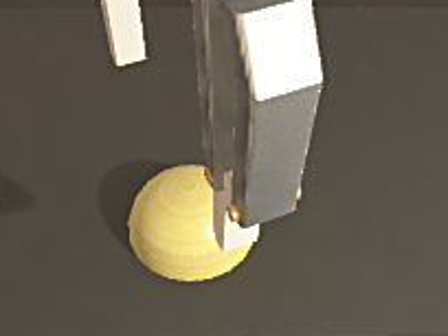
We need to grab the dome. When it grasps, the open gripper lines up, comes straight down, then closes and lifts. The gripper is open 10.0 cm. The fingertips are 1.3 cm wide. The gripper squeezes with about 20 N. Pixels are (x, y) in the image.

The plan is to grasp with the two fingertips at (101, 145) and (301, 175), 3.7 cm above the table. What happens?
The fingers miss it, and close on air.
